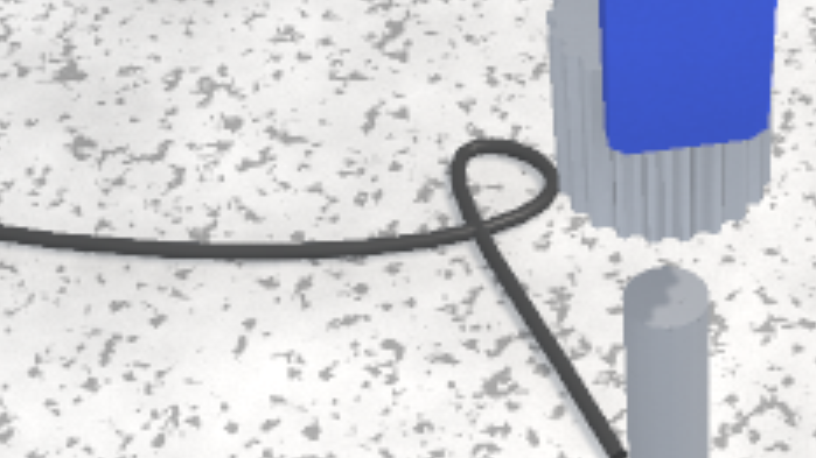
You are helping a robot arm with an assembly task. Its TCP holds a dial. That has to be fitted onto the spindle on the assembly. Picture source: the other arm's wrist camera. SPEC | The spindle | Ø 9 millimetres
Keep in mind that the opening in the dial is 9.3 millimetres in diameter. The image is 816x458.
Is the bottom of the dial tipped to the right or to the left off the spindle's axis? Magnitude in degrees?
0 deg
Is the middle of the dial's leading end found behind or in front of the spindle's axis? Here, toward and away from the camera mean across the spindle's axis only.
behind
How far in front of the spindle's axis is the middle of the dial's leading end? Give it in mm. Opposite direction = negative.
-4.4
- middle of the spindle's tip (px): (666, 296)
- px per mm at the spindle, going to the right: 9.8
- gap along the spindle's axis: 13.5 mm
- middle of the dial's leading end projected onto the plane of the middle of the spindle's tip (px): (665, 266)
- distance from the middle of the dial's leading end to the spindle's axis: 4.4 mm
